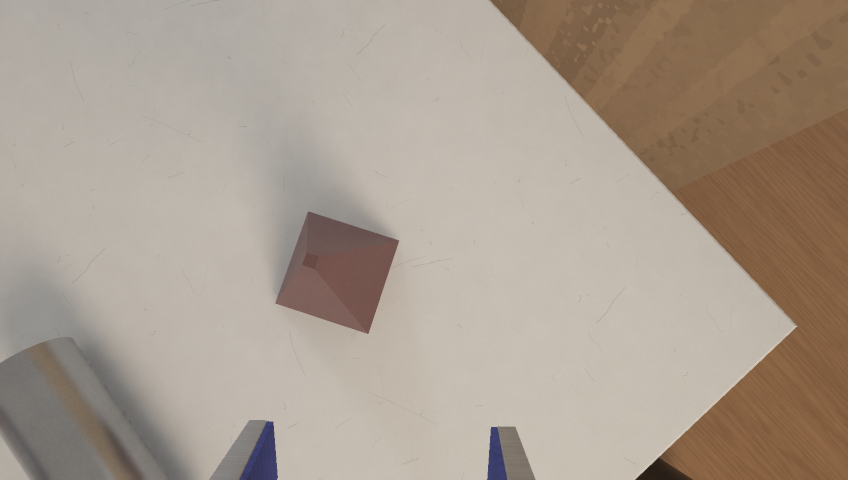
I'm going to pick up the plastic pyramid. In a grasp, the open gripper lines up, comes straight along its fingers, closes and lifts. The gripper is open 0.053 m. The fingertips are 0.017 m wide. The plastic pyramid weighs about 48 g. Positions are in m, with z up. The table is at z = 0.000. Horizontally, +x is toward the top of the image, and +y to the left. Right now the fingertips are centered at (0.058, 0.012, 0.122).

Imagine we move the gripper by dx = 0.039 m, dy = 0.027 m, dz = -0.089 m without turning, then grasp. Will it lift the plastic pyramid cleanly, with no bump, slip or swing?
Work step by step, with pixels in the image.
Open fingertips: (276, 299) and (399, 302)
Their height above the table: 0.033 m
Way in: clear.
The fingers overlap it by 0.008 m from their tips.
They meet a corner or a slope.
That's too steep for friction to hold.
Answer: No.
